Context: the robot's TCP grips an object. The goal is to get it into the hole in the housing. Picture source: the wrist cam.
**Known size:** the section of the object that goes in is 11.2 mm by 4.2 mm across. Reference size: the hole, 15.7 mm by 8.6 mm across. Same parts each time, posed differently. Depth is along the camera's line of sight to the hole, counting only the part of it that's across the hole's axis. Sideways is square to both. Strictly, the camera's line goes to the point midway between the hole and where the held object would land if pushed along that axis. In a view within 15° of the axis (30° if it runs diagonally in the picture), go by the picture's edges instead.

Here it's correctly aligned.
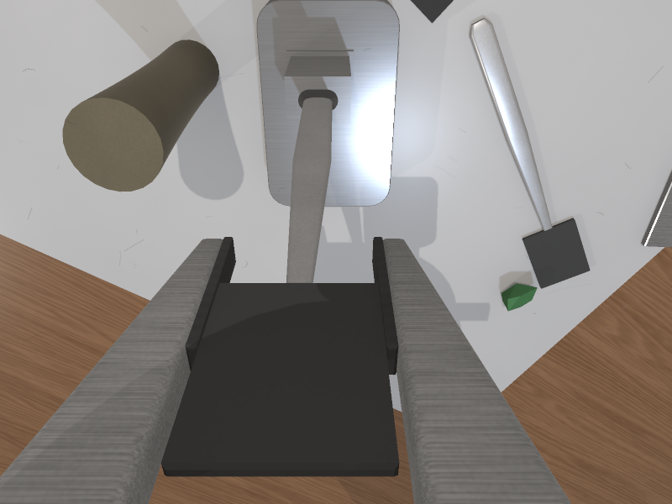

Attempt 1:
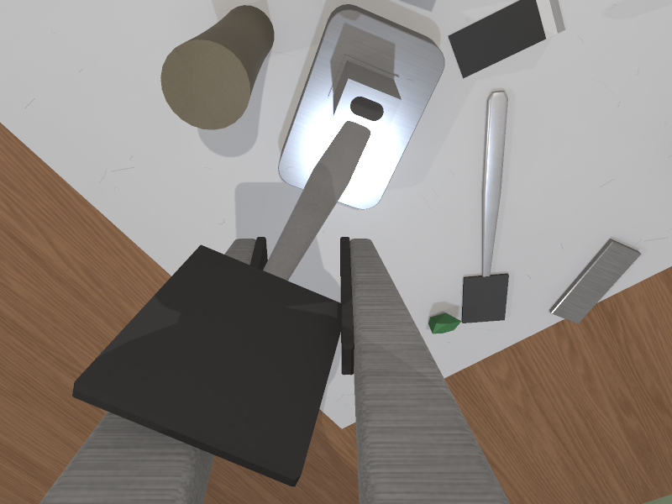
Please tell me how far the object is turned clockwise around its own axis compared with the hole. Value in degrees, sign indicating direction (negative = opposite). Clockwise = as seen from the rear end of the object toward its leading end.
-1
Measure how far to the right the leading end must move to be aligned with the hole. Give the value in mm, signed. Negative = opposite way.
+4.6
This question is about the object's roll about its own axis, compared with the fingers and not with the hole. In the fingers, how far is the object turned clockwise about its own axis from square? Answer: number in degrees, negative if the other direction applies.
+21
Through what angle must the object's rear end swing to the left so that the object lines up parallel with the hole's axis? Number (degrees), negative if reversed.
-9
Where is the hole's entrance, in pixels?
x=366, y=108
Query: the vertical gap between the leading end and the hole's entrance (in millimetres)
30.5 mm

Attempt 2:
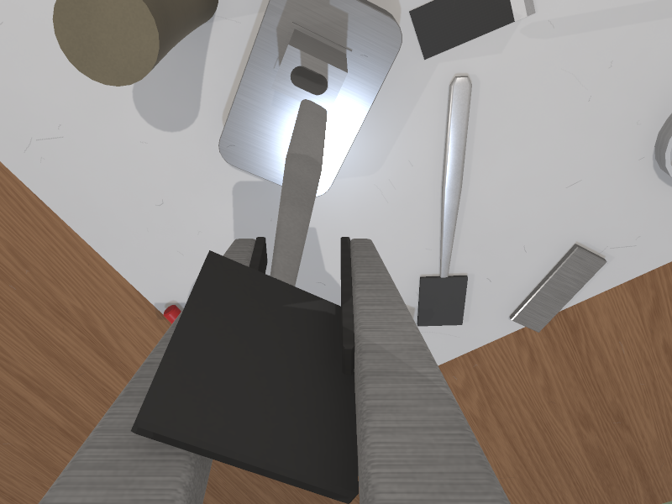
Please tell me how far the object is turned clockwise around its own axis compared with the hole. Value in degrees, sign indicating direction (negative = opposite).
+3
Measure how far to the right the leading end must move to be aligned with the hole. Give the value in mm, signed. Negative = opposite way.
-3.5
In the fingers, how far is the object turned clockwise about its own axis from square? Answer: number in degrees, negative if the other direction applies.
+27
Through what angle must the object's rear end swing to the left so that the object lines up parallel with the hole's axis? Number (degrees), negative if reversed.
-1
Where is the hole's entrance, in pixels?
x=309, y=80
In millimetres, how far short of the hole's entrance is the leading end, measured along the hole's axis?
Can't tell exactly from nearly end-on: probably 3 to 27 mm. A look from the side would help.

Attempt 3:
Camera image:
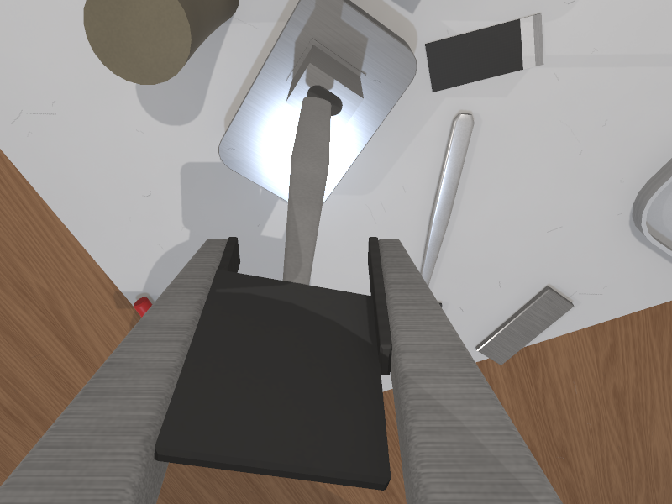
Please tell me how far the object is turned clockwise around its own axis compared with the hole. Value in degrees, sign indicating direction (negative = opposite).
-21
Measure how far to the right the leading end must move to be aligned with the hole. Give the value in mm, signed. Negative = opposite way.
+3.0
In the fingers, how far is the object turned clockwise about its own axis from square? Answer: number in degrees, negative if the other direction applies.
+12
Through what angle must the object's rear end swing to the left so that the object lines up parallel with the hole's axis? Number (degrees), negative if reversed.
0
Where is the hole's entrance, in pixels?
x=324, y=100
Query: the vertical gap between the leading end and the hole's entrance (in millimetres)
7.5 mm

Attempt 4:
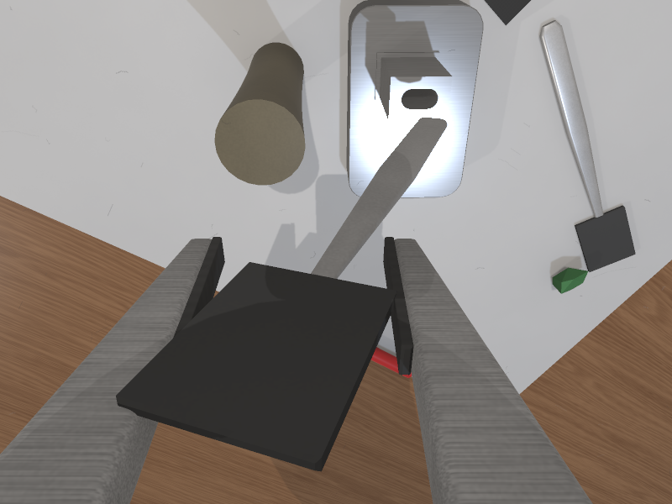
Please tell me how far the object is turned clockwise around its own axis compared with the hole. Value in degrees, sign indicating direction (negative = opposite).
0
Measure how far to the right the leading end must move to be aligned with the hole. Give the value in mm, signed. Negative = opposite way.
-0.5
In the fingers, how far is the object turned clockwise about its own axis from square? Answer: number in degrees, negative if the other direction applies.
+1
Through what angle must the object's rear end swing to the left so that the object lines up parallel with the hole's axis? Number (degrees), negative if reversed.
-15
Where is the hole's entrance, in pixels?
x=419, y=99
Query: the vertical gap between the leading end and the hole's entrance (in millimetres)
24.0 mm

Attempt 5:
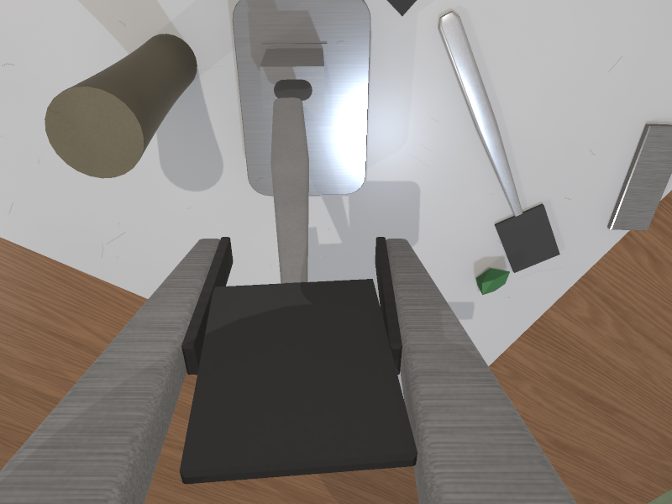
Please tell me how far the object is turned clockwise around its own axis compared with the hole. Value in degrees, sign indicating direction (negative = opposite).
0
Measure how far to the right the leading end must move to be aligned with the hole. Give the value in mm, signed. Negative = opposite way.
+1.5
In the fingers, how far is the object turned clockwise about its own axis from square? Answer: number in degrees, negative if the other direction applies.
0
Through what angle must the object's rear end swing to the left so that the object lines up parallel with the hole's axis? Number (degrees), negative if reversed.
+3
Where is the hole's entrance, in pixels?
x=293, y=90
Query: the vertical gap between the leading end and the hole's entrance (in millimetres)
10.9 mm

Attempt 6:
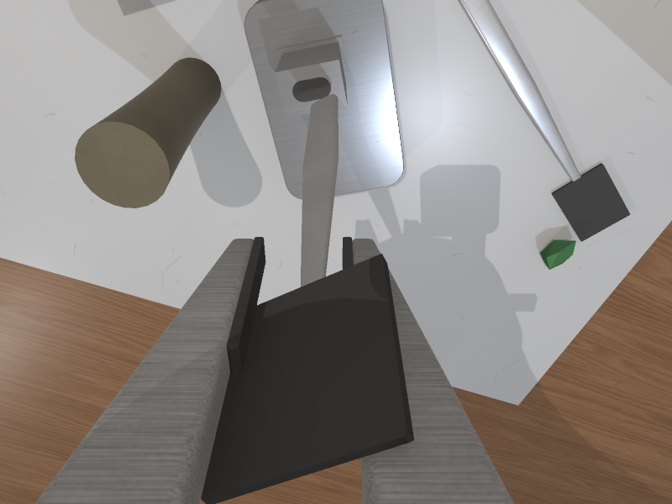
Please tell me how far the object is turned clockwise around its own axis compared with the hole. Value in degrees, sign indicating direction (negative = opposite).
-16
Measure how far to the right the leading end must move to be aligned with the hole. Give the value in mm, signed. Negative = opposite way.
-5.5
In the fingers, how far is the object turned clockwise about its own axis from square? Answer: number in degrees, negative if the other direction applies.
-27
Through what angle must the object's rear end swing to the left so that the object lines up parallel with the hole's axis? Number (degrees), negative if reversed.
0
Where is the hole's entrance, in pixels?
x=311, y=89
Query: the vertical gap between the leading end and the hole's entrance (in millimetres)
6.4 mm

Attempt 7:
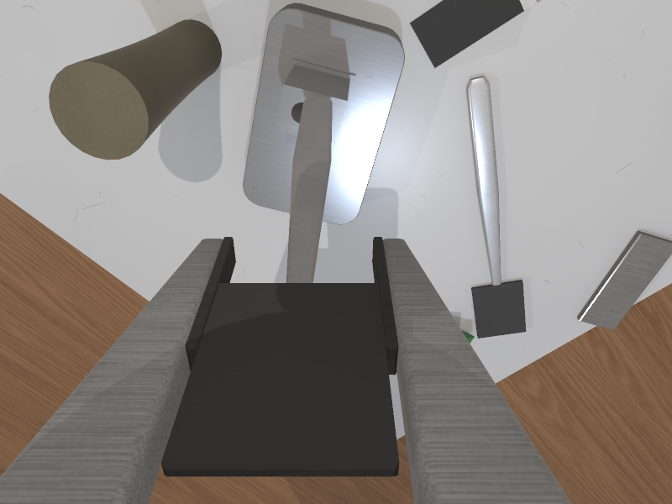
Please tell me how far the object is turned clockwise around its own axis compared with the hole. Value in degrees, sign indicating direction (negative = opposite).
-14
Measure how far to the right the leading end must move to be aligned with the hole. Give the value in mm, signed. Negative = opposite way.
-1.1
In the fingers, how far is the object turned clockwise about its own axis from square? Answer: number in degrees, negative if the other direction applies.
0
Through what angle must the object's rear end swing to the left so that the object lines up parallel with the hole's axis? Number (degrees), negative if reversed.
+3
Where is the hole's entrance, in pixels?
x=310, y=115
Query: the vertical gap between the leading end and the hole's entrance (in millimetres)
1.2 mm
